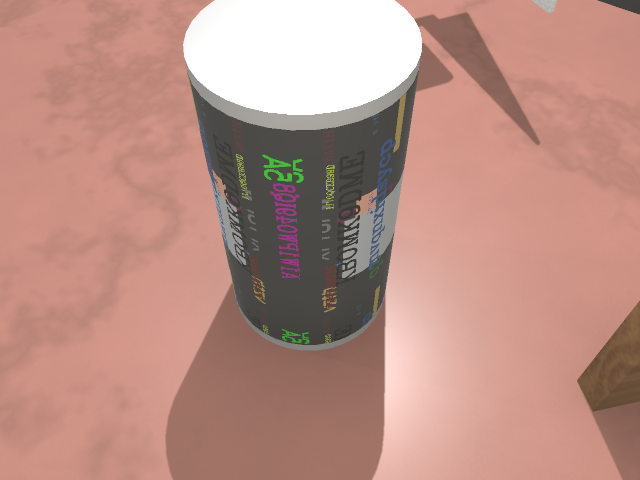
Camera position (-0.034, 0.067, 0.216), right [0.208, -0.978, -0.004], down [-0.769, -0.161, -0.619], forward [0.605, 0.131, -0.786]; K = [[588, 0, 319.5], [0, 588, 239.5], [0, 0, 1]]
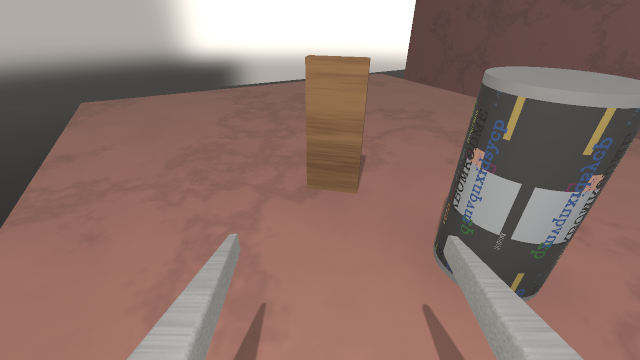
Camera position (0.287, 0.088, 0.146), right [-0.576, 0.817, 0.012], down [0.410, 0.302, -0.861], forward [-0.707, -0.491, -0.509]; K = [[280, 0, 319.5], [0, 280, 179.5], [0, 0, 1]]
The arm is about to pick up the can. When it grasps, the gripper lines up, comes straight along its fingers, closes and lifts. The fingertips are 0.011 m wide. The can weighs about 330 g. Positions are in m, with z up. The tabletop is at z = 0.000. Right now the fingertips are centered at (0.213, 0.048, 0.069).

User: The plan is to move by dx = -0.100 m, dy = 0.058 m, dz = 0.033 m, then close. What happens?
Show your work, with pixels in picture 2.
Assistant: Open fingertips: (471, 124) and (639, 126)
Their height above the table: 0.101 m
Way in: clear.
The fingers overlap it by 0.025 m from their tips.
Width at the pads: 0.063 m
Once gripped, the pads press on it about 15° from head-on.
Weight: about 330 g
Center of mass: (515, 187)
The pads can hold that.
Answer: It's held firmly, and lifts cleanly.
